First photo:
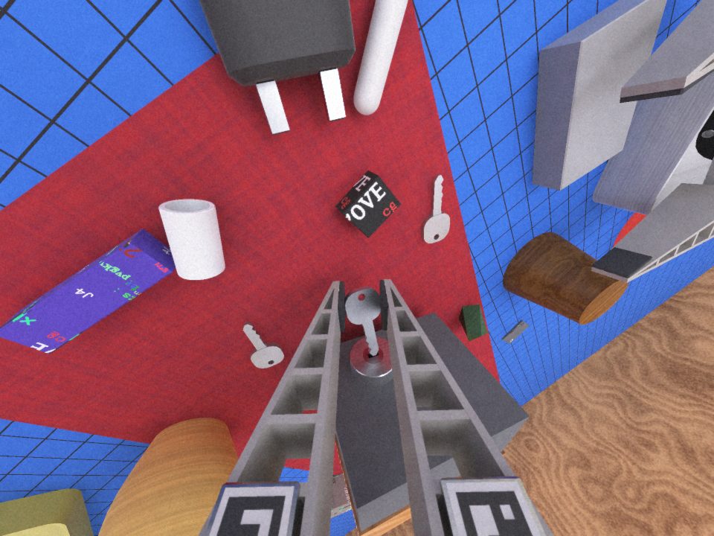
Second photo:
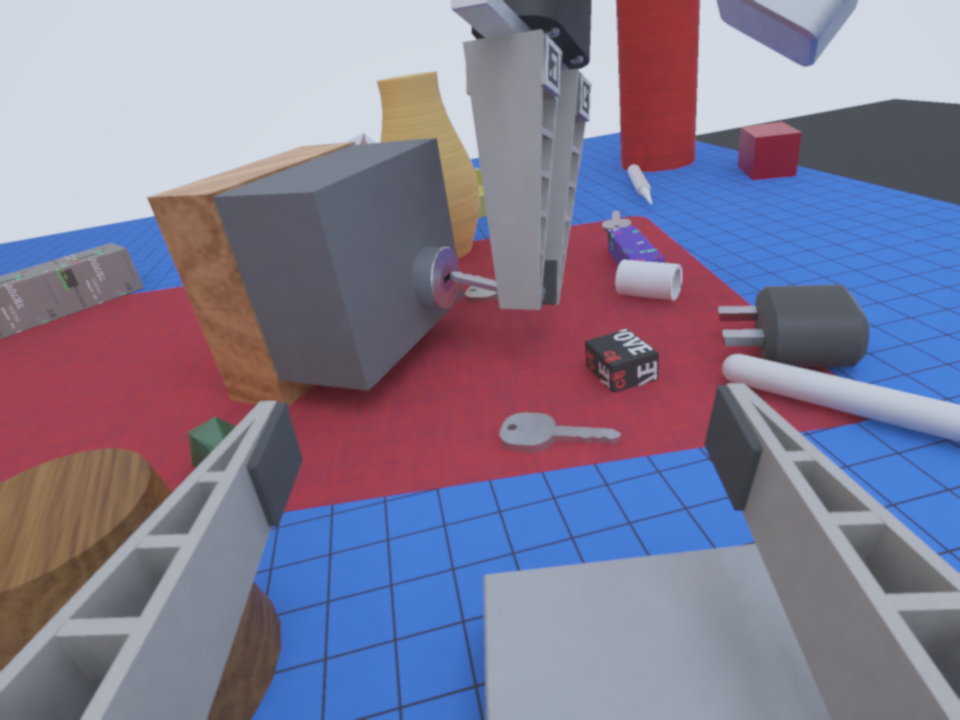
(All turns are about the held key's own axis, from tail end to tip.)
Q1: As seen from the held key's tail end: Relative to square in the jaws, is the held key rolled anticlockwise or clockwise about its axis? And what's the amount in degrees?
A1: anticlockwise, 18°
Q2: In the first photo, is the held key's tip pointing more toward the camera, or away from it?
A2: away
